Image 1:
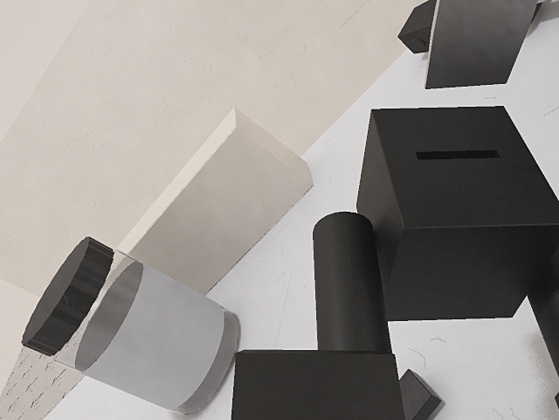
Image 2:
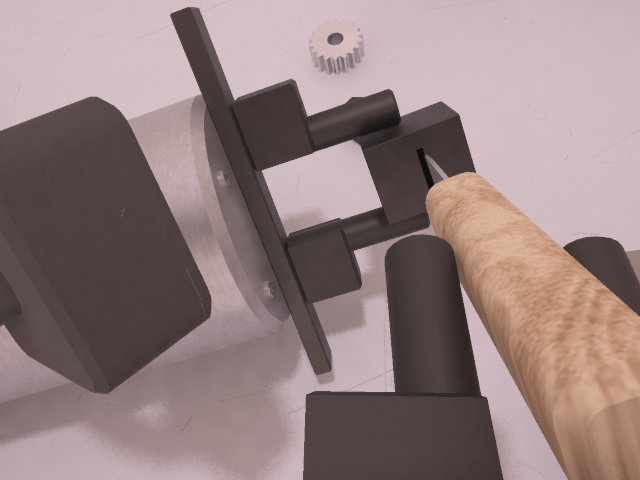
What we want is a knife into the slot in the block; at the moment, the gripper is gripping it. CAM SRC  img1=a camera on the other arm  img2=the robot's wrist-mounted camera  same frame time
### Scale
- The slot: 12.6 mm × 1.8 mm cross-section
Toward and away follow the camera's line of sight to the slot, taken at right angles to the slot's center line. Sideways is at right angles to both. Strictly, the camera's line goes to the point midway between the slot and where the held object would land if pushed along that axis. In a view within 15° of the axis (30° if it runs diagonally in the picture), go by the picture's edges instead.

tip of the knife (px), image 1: (465, 85)
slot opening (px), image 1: (457, 154)
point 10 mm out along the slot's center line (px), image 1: (476, 99)
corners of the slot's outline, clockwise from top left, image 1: (415, 151), (496, 149), (500, 157), (418, 159)
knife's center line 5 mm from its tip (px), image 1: (474, 51)
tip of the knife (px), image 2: (432, 174)
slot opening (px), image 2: (426, 170)
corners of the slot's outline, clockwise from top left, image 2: (415, 150), (422, 147), (436, 189), (429, 192)
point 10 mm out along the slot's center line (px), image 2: (432, 180)
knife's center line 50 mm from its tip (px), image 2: (484, 242)
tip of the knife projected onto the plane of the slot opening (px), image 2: (424, 162)
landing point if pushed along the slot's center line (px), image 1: (443, 154)
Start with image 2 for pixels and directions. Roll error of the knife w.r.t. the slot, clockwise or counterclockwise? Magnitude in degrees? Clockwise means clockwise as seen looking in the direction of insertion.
counterclockwise, 1 degree
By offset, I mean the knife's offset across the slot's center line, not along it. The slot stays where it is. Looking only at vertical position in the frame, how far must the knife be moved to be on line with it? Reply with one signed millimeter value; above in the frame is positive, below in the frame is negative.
-2 mm
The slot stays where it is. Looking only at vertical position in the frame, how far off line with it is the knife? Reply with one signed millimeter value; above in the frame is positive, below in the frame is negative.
+2 mm
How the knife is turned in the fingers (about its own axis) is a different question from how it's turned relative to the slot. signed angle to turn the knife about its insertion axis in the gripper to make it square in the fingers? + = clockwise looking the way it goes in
+23°
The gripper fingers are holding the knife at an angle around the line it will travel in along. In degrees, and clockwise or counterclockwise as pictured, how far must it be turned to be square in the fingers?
23 degrees, clockwise
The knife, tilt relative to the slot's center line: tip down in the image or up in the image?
down
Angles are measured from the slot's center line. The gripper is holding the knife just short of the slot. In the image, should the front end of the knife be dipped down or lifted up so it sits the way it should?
up
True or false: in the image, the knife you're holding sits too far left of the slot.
True
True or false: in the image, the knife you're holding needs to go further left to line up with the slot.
False
